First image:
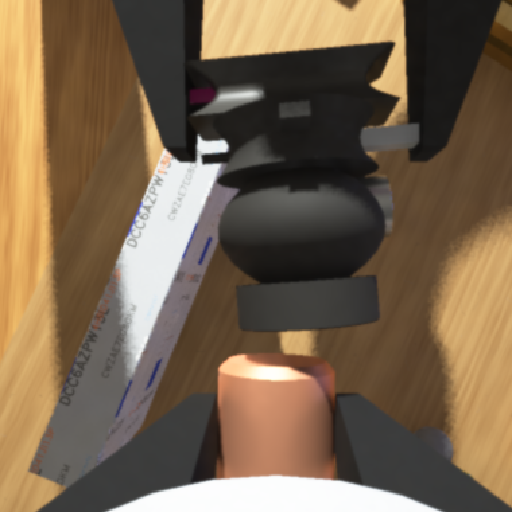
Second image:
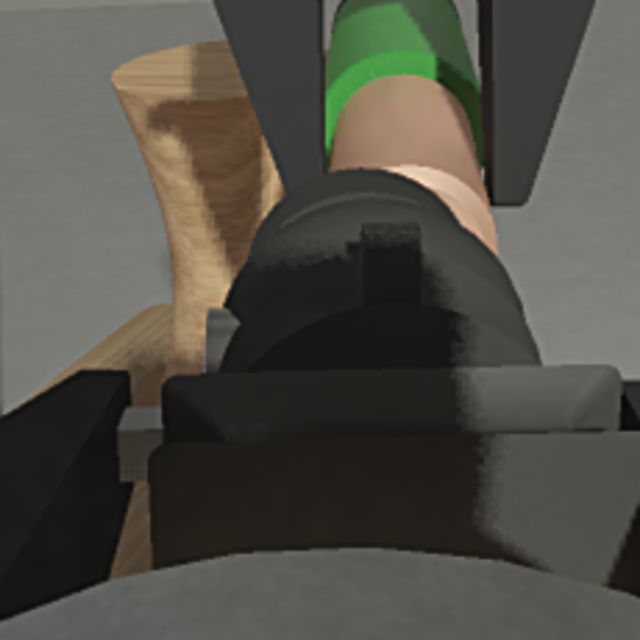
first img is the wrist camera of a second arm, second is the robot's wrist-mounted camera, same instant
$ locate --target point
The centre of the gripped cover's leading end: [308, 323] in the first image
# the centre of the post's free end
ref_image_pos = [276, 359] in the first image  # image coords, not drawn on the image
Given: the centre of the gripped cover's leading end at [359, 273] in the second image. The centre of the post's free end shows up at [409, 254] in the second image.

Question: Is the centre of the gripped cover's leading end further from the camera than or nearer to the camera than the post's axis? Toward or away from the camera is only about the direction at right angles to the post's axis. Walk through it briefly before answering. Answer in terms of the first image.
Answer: The first image: leading end at [308, 323], post at [276, 359]
The second image: leading end at [359, 273], post at [409, 254]
Let g be the gap along the axis, d the offset away from the first image's camera, and s the offset to the right in the first image
s ≈ 6.9 mm
In the first image it looks 8.0 mm out along the axis: 0.99 g + 0.14 d = 8.0
In the second image it looks 2.2 mm out along the axis: 0.42 g + 0.91 d - 0.07 s = 2.2
Solving: g = 8.2 mm, d = -0.8 mm
=> nearer
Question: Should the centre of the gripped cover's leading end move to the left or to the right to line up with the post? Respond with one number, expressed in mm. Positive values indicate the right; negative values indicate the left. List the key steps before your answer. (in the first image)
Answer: Leading end at [308, 323], post at [276, 359]
Gap along the axis ≈ 8.2 mm
Pushed straight on, it lands at [308, 361]
Its miss has a component of 31.7 px to the right
Scale that way ≈ 4.58 px/mm
Offset = 31.7 / 4.58 = 6.9 mm
=> -6.9
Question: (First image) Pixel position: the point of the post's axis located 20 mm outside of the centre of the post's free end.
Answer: [277, 269]
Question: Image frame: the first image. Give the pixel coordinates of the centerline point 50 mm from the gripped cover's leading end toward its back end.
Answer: [290, 98]
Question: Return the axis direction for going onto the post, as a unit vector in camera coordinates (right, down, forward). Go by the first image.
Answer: [-0.01, 1.00, -0.05]
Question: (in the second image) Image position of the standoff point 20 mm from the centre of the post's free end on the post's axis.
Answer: [413, 321]
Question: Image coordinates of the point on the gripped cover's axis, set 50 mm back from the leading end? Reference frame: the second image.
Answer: [397, 504]
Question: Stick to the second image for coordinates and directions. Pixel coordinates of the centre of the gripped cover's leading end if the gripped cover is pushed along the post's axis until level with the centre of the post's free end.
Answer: [360, 248]
